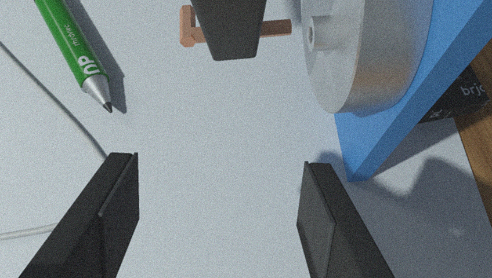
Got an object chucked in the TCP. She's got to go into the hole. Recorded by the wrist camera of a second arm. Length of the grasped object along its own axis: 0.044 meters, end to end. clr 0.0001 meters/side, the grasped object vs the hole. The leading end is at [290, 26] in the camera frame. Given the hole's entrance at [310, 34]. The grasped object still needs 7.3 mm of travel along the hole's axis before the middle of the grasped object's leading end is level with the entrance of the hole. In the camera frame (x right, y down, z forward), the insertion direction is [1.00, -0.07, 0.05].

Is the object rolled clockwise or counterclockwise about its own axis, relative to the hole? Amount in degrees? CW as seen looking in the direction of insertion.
Unclear from this view: probably between 18° clockwise and 10° counterclockwise. I'd look again from closer, or from another side.

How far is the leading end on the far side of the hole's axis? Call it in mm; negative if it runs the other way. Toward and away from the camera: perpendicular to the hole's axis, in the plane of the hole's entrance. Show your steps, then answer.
Leading end at [290, 26], hole at [310, 34]
Gap along the axis ≈ 7.3 mm
Pushed straight in, it lands at [308, 25]
Its miss has a component of 1.4 px away from the camera
Scale that way ≈ 0.55 px/mm
Offset = 1.4 / 0.55 = 2.5 mm
Answer: 2.5

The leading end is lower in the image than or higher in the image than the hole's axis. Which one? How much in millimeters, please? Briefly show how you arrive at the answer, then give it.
Leading end at [290, 26], hole at [310, 34]
Gap along the axis ≈ 7.3 mm
Pushed straight in, it lands at [308, 25]
Its miss has a component of 8.4 px up in the image
Scale that way ≈ 2.6 px/mm
Offset = 8.4 / 2.6 = 3.2 mm
Answer: Higher, 3.2 mm

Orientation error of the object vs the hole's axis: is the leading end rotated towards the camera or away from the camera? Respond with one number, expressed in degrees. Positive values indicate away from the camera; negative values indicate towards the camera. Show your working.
If it were straight, the object would be seen about 80° from end-on
It's seen about 82° from end-on
Its tail end leans 82 - 80 = 2° away from the camera, so its leading end points towards the camera
Answer: -2
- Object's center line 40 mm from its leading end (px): [190, 35]
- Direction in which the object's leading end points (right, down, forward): [1.00, -0.09, 0.01]
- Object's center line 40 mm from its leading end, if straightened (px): [190, 33]
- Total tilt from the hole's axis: 2°
